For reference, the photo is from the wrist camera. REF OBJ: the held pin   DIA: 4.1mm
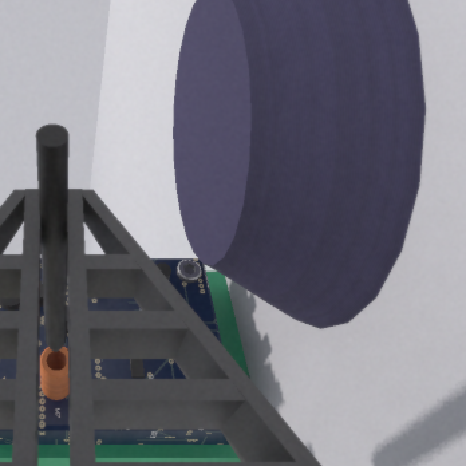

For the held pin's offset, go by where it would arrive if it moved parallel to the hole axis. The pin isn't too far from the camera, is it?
No, it isn't.

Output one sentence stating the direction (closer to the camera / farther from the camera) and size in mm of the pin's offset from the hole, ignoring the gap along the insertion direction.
The pin is 6 mm closer to the camera.

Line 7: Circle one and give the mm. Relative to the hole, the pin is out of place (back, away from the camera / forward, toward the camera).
Forward, toward the camera, 6 mm
